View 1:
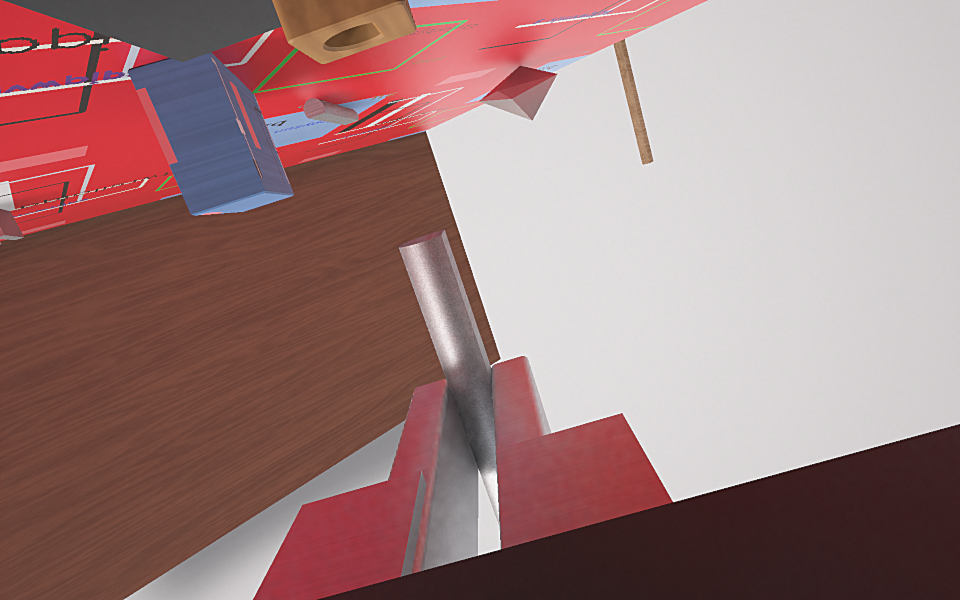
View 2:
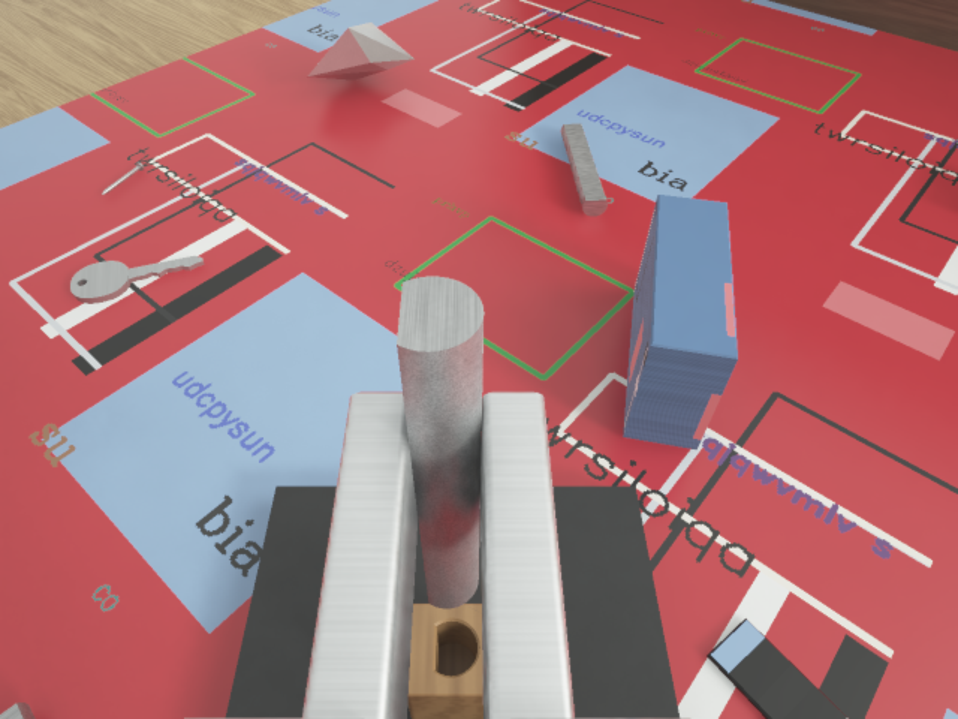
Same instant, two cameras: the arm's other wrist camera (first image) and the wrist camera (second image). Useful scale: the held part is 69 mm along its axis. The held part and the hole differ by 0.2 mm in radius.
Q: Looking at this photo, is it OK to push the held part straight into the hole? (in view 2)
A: Yes. It's lined up and straight, so push it straight in.
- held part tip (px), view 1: (426, 237)
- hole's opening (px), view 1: (358, 37)
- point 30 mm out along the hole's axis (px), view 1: (414, 199)
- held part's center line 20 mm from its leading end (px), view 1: (459, 331)
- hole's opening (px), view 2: (451, 647)
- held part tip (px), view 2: (447, 577)
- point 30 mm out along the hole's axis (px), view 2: (448, 594)
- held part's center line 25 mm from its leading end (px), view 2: (443, 511)
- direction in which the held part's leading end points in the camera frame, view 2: [0.00, 0.66, 0.75]
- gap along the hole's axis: 37.7 mm
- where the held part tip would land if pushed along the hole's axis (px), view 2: (451, 646)
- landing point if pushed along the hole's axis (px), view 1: (358, 37)
